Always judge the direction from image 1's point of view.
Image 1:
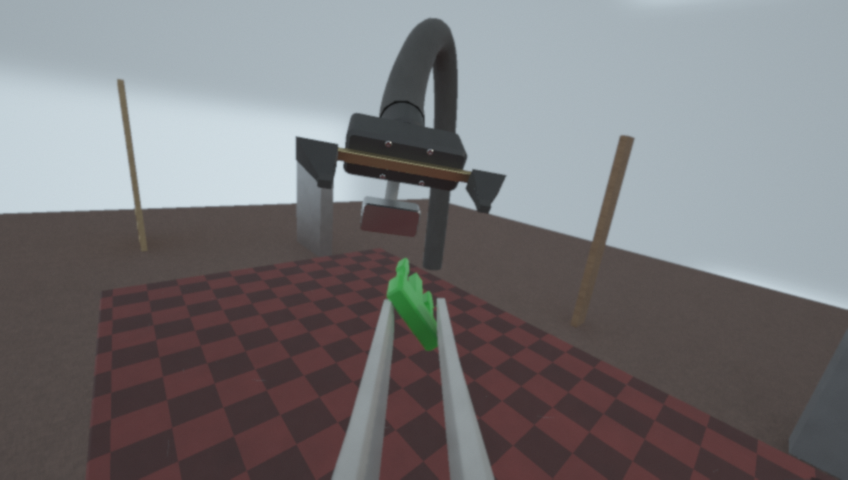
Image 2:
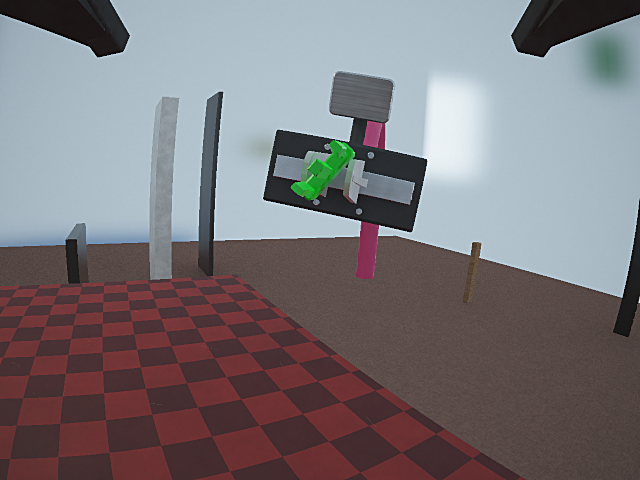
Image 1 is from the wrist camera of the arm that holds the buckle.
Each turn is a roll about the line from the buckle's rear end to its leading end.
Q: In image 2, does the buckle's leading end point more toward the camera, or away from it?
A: Toward

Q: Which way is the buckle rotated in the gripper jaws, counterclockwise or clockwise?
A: Counterclockwise
